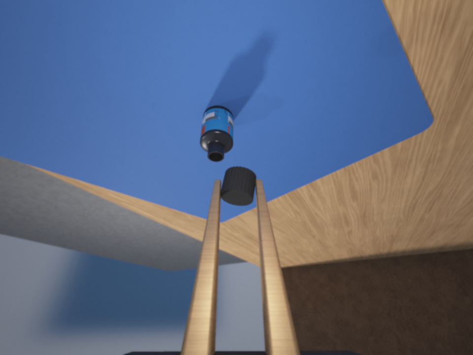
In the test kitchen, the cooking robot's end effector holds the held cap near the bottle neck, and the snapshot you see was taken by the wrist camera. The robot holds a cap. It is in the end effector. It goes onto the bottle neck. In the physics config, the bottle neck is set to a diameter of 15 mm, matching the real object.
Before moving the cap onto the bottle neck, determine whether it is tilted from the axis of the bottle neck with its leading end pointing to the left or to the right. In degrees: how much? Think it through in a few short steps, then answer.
Leading end at [240, 175]
10 mm back along its center line: [238, 188]
If it were straight, that would be at [240, 188]
The difference has a component of 2.7 px to the left
At about 1.57 px/mm, that's 2.7 / 1.57 = 1.7 mm
Its back end leans asin(1.7 / 10) = 10° that way, so its leading end points to the right
Final answer: 10° right
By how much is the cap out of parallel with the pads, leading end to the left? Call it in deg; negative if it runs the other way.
-10
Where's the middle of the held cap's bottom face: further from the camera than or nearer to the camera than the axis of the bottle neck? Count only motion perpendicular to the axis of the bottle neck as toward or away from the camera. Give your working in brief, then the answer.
Leading end at [240, 175], bottle neck at [215, 156]
Gap along the axis ≈ 41.4 mm
Pushed straight on, it lands at [239, 131]
Its miss has a component of 26.5 px nearer to the camera
Scale that way ≈ 0.82 px/mm
Offset = 26.5 / 0.82 = 32.3 mm
Final answer: Nearer
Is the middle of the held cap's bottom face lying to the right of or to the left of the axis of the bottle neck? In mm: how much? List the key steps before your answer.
Leading end at [240, 175], bottle neck at [215, 156]
Gap along the axis ≈ 41.4 mm
Pushed straight on, it lands at [239, 131]
Its miss has a component of 23.2 px to the right
Scale that way ≈ 1.2 px/mm
Offset = 23.2 / 1.2 = 19.3 mm
Final answer: 19.3 mm right
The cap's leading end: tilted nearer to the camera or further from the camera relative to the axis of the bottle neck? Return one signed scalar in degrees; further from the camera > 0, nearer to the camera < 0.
-1
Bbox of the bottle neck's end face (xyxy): [207, 151, 224, 162]
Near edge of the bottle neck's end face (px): [215, 151]
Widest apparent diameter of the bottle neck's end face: 17 px
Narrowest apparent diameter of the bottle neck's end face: 10 px
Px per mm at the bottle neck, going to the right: 1.1
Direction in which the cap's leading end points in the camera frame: [0.17, -0.83, 0.53]
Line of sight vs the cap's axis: 57°
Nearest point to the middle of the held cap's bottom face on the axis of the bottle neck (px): [213, 198]
